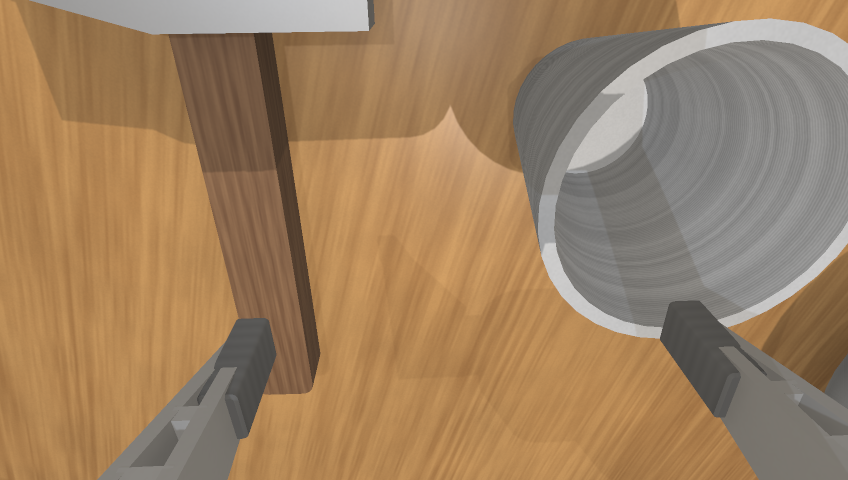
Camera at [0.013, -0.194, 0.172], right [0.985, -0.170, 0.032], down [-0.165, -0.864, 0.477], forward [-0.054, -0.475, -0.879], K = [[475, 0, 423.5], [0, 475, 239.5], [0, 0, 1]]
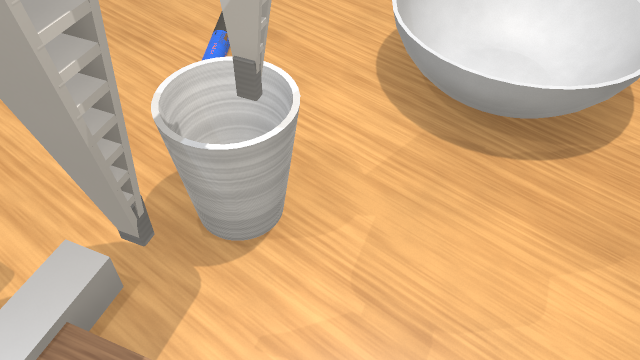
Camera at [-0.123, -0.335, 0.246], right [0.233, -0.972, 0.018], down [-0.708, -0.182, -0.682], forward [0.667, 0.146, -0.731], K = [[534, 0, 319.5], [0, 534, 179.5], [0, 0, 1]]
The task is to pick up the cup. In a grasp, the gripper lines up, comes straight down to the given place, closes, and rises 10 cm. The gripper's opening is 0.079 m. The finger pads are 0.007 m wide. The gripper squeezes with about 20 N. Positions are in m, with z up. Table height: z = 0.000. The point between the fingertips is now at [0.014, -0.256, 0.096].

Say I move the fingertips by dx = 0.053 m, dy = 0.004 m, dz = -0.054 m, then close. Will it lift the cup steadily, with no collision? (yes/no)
yes
